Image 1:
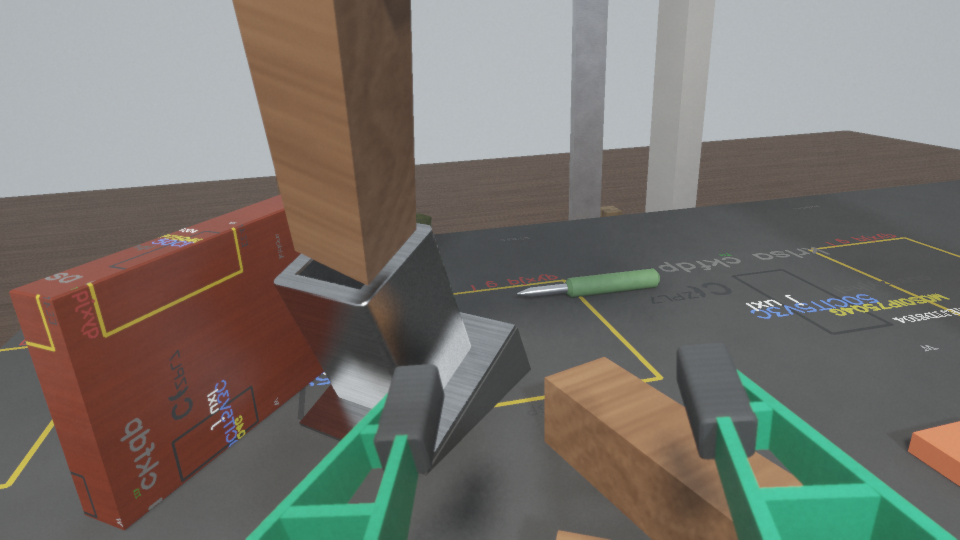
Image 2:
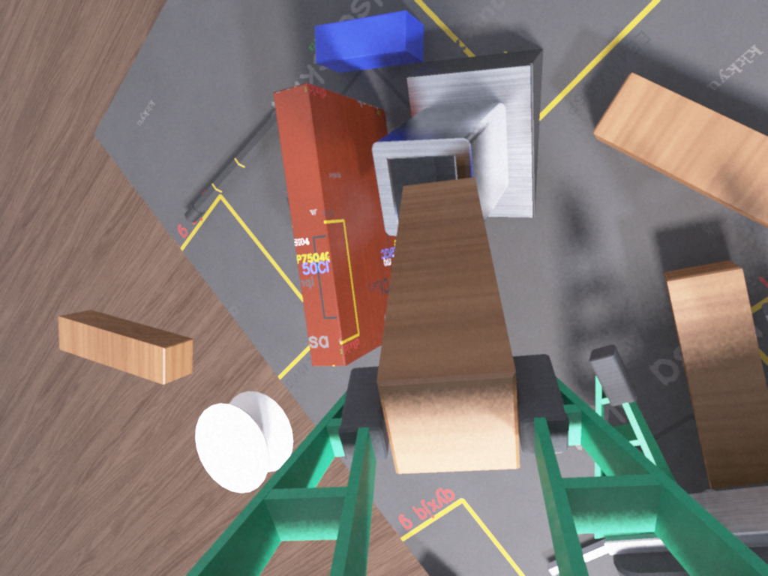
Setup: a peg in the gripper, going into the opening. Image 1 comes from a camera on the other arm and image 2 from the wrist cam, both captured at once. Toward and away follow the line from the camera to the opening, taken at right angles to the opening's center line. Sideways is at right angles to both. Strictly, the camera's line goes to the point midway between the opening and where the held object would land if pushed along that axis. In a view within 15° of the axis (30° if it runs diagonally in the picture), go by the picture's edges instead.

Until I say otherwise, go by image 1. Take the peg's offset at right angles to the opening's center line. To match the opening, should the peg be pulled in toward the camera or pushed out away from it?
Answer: Pushed out

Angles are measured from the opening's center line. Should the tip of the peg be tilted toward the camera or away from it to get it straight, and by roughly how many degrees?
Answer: Toward the camera, 16°

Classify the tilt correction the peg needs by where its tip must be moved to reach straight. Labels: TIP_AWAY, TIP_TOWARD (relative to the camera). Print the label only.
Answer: TIP_TOWARD

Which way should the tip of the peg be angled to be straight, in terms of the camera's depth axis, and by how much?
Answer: Toward the camera, 16°

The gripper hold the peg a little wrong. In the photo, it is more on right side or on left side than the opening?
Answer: Right side

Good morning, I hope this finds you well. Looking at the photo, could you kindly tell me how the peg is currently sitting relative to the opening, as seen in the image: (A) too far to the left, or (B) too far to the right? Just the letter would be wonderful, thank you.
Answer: B

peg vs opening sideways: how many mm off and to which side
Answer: 2.8 mm, right

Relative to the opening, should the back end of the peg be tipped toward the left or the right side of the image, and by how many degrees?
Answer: Toward the left side, 11 degrees
